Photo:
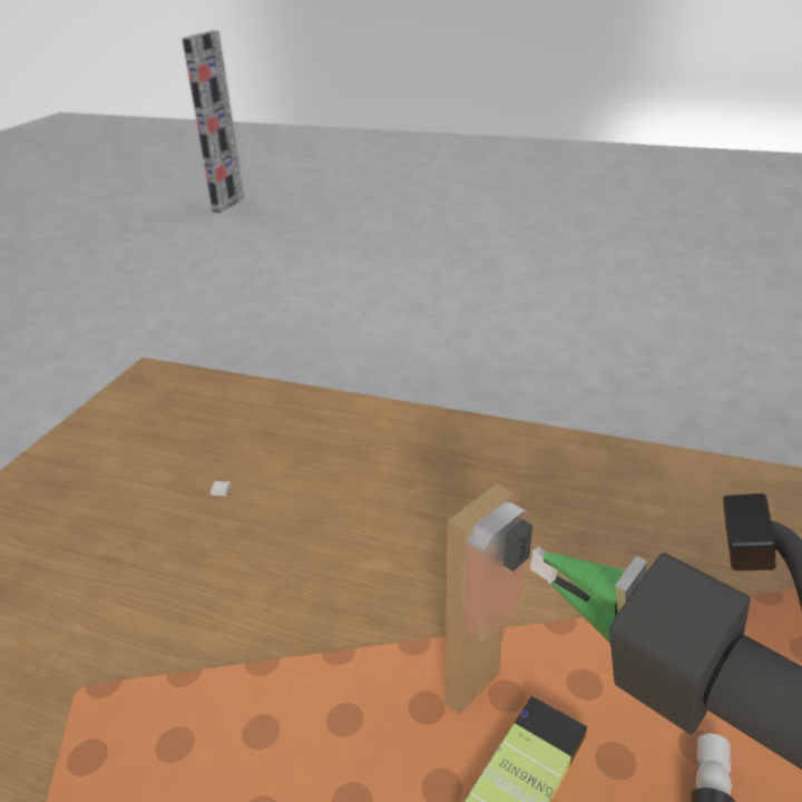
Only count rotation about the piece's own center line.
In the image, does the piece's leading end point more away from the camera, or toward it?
Away
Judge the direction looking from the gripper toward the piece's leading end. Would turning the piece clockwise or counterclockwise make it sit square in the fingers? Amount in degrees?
Counterclockwise, 19.5°
